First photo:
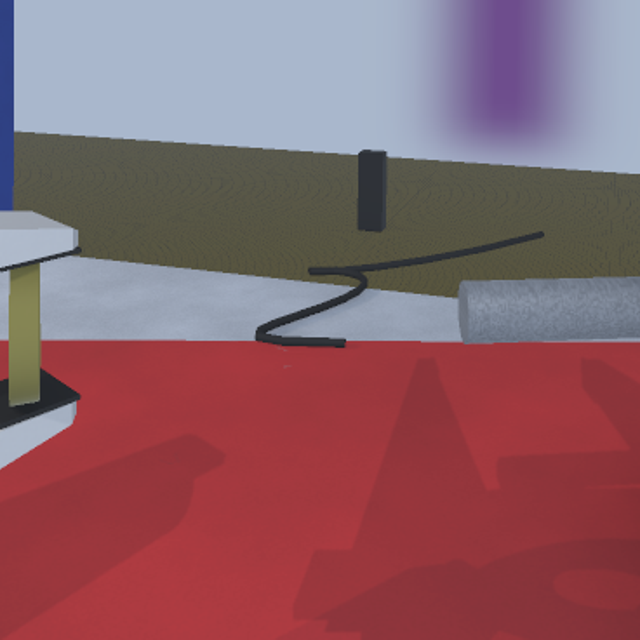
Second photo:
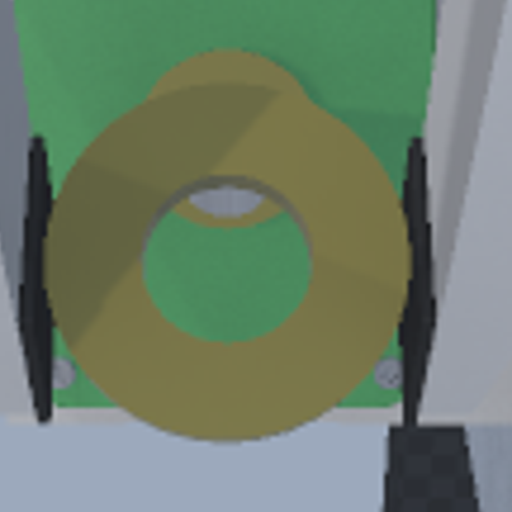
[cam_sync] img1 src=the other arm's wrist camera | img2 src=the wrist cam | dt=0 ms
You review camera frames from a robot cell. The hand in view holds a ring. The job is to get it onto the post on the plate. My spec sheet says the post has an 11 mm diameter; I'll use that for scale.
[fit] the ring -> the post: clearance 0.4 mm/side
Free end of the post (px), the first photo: [463, 312]
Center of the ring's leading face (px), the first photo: [40, 323]
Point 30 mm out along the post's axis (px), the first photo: [300, 317]
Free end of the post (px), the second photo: [227, 168]
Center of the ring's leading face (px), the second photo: [226, 268]
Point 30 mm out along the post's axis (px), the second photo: [227, 195]
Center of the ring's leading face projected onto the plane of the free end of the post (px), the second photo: [227, 175]
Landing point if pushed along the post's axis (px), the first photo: [462, 310]
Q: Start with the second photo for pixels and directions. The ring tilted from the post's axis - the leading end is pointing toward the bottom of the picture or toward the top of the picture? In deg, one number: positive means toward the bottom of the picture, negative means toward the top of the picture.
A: +17
